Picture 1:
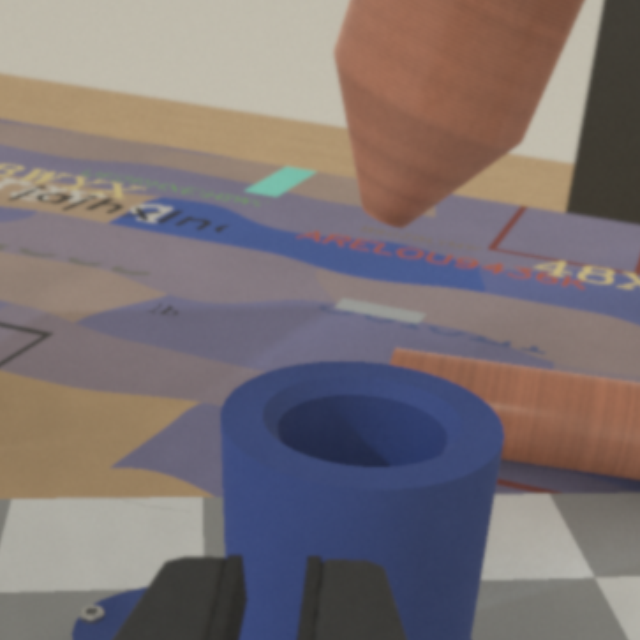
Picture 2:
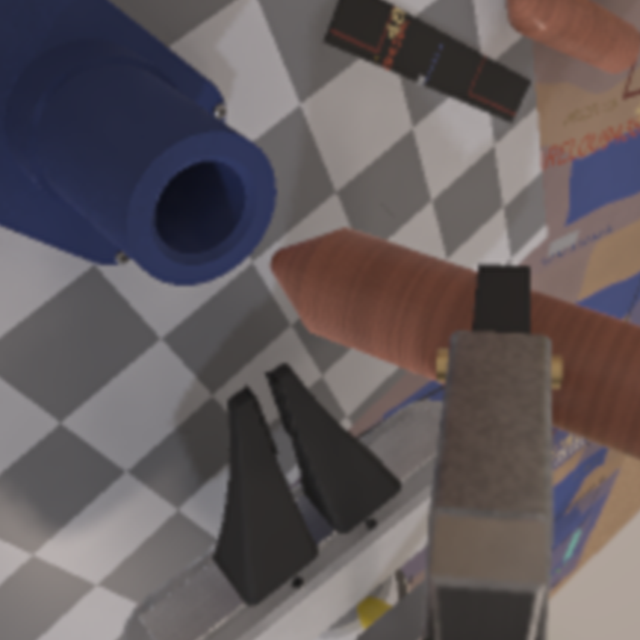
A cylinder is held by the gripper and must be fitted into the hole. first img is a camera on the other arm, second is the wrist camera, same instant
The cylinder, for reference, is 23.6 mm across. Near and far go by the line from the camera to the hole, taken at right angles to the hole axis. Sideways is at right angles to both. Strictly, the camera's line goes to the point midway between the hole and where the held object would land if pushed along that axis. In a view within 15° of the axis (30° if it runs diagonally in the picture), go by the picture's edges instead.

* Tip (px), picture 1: (384, 216)
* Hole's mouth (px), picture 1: (363, 418)
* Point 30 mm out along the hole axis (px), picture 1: (378, 188)
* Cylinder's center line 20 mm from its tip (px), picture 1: (450, 41)
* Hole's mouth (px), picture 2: (206, 212)
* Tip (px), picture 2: (278, 261)
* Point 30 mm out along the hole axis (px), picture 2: (285, 273)
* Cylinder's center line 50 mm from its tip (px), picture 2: (485, 336)
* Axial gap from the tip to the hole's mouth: 26.6 mm
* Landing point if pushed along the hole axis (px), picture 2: (209, 207)
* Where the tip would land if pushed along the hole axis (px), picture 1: (370, 416)

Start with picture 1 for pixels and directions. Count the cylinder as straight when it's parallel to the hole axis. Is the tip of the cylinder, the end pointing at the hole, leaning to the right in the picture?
No

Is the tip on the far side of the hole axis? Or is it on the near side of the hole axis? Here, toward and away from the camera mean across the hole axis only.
Far side

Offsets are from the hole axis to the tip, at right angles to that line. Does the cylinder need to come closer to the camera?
Yes.

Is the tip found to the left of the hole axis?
No

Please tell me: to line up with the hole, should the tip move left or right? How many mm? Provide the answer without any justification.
Left, 0.9 mm
